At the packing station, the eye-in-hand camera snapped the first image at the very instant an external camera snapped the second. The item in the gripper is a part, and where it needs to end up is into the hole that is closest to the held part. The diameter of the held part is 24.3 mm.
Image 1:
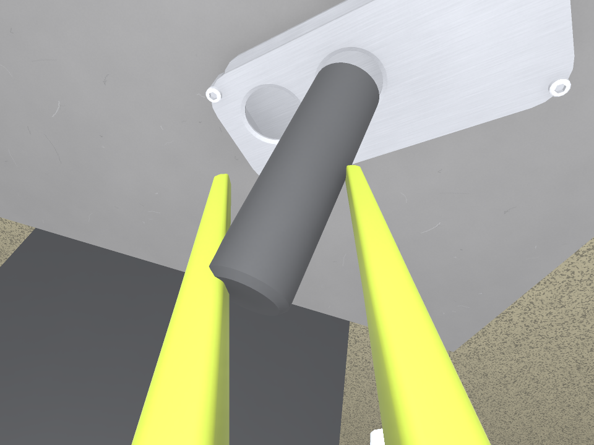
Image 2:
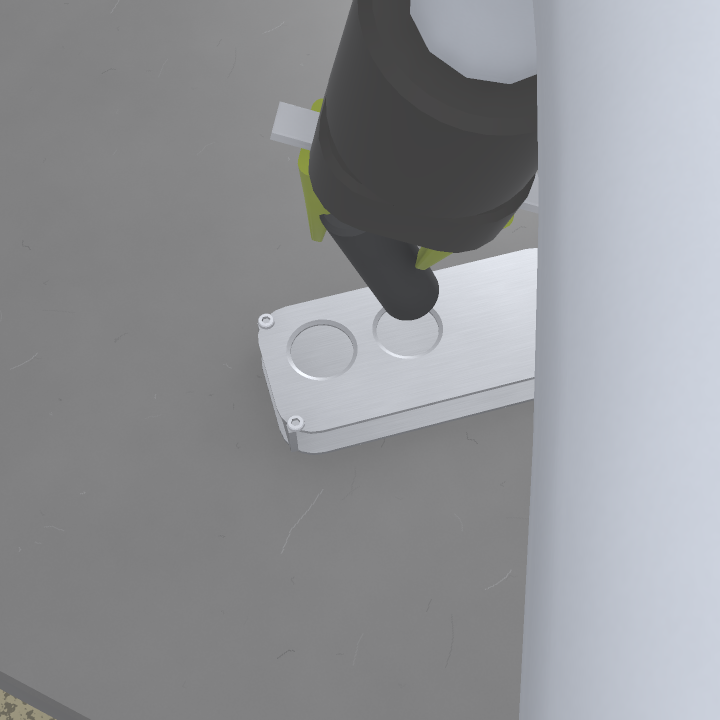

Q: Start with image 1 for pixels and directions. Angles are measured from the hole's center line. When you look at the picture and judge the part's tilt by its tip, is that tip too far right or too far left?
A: The tip is too far right.
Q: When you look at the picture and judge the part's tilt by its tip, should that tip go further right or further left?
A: The tip should go further left.
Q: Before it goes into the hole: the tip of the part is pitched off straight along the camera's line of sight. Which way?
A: Toward the lens
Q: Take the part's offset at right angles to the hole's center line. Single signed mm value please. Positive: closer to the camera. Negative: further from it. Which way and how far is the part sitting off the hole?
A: 5.8
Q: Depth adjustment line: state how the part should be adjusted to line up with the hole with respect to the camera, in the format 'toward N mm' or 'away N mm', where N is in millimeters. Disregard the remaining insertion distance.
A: away 5.8 mm
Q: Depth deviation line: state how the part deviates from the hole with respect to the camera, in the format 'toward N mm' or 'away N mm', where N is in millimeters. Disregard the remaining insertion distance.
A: toward 5.8 mm
